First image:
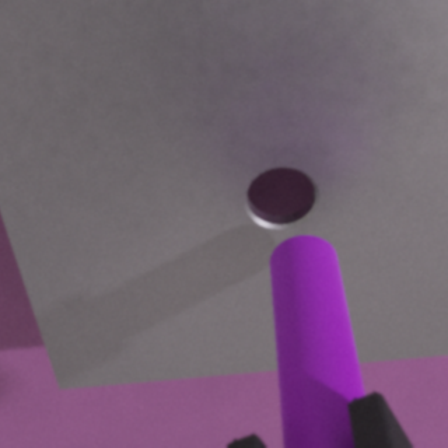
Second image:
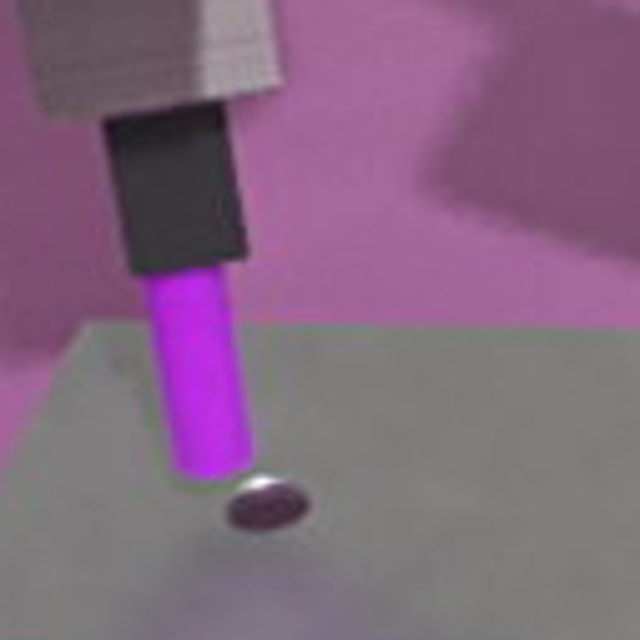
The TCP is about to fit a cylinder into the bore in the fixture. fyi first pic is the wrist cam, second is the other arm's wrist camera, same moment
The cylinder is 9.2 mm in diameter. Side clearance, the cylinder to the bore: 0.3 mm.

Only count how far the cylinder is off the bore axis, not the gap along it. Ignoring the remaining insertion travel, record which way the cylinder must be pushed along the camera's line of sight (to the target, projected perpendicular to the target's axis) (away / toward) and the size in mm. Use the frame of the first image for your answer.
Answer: Toward, 5 mm

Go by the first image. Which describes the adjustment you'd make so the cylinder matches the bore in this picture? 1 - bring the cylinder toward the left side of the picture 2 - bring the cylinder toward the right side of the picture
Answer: 1

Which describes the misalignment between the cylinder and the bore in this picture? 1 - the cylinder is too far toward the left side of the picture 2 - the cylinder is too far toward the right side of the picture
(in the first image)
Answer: 2

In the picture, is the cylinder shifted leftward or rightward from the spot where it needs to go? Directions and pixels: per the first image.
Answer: It's shifted rightward.
